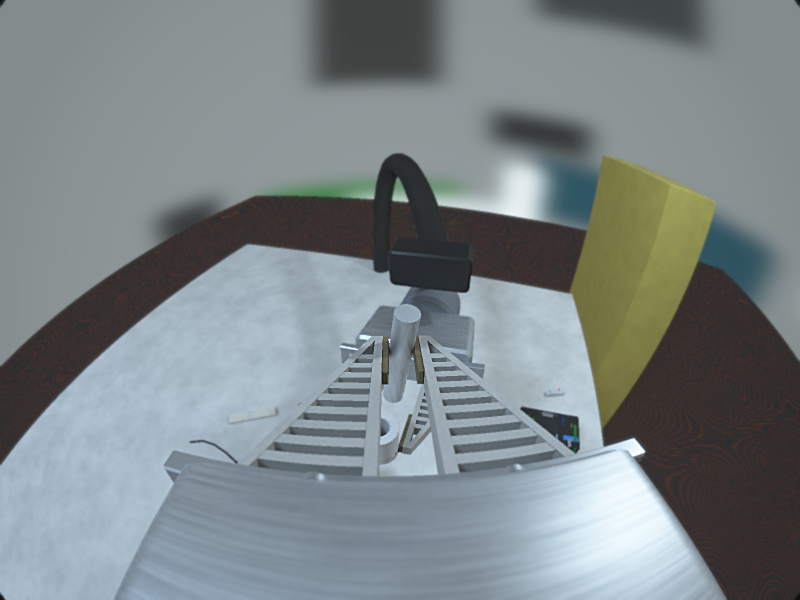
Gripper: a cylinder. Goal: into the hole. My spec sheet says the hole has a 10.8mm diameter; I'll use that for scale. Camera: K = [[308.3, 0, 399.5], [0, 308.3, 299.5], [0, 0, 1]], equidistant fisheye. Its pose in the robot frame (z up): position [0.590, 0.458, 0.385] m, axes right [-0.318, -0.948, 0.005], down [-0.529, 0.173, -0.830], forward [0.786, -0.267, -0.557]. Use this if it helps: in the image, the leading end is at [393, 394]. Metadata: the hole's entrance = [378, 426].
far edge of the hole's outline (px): [378, 417]
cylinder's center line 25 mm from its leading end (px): [399, 361]
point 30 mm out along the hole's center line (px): [375, 390]
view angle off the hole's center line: 31°
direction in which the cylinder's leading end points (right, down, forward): [-0.11, 0.76, 0.65]
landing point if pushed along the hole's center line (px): [393, 413]

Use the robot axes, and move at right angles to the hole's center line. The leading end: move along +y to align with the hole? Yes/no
yes

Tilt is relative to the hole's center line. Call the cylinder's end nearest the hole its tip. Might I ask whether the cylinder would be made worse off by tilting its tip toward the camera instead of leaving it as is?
No

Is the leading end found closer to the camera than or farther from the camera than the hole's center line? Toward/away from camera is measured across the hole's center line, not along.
farther

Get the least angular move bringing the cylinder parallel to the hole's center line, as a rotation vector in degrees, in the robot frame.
[-4, 6, 0]

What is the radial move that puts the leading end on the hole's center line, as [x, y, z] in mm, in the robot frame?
[-5.5, 9.4, -0.3]

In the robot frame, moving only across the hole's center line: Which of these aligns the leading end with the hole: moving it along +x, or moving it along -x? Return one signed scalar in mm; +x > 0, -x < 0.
-5.5

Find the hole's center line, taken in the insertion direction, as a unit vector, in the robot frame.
[0.04, -0.01, -1.00]
